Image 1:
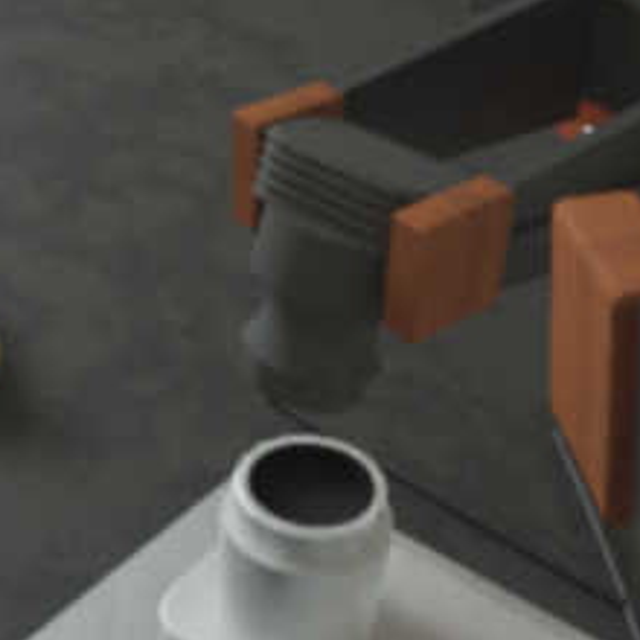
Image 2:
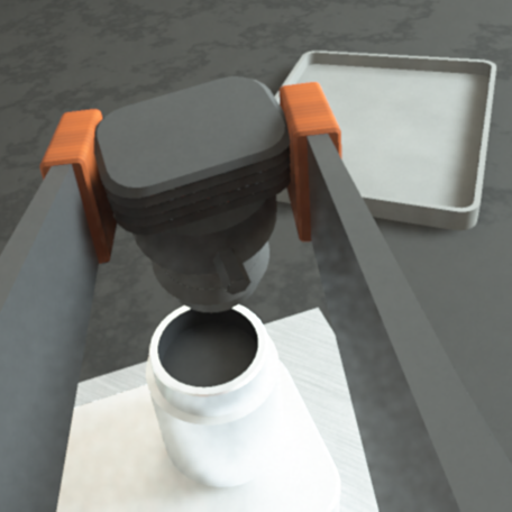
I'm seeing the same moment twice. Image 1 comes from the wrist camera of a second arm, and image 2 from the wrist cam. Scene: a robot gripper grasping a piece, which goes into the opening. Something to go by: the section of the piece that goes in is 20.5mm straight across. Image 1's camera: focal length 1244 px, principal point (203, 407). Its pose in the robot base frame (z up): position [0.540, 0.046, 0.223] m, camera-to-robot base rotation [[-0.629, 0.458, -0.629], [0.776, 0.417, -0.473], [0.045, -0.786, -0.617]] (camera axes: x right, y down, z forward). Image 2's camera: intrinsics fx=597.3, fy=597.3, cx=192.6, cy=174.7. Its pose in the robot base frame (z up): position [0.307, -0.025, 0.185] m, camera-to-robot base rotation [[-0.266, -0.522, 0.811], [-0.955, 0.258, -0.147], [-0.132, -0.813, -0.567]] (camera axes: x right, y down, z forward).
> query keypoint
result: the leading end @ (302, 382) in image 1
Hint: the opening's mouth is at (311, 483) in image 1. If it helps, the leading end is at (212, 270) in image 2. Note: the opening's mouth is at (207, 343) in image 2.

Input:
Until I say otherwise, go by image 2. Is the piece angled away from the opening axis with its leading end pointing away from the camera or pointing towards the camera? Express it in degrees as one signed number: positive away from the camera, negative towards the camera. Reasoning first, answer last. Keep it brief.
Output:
Leading end at (212, 270)
30 mm back along its center line: (196, 174)
If it were straight, that would be at (194, 149)
The difference has a component of 20.8 px towards the camera
At about 3.13 px/mm, that's 20.8 / 3.13 = 6.6 mm
Its top leans asin(6.6 / 30) = 13° that way, so its leading end points away from the camera
So: 13

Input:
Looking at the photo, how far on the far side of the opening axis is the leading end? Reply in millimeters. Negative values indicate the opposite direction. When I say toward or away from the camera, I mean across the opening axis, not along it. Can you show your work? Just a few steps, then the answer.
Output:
Image 2: leading end at (212, 270), opening at (207, 343)
Image 1: leading end at (302, 382), opening at (311, 483)
Let g be the gap along the axis, d the offset away from image 2's camera, and s the offset to the right in image 2
s ≈ 3.8 mm
In image 2 it looks 14.2 mm out along the axis: 0.64 g + 0.77 d - 0.02 s = 14.2
In image 1 it looks 16.5 mm out along the axis: 0.75 g - 0.51 d + 0.42 s = 16.5
Solving: g = 20.8 mm, d = 1.3 mm
So: 1.3
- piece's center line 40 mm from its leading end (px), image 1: (369, 158)
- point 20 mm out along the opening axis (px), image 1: (323, 393)
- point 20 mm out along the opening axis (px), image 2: (196, 280)
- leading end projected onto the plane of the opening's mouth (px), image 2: (223, 336)
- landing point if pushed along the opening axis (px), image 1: (291, 475)

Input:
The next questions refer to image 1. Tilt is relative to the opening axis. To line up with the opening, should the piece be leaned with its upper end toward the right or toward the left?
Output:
Its upper end should be leaned toward the left.

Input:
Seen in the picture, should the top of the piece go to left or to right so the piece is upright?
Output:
left

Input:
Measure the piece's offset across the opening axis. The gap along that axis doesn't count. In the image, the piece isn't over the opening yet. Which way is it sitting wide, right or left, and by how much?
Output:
Left, 3.7 mm

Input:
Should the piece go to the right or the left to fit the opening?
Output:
It should go to the right.

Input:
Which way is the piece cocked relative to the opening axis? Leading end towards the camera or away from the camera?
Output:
towards

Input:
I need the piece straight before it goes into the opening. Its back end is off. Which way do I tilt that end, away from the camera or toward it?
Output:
Toward the camera.
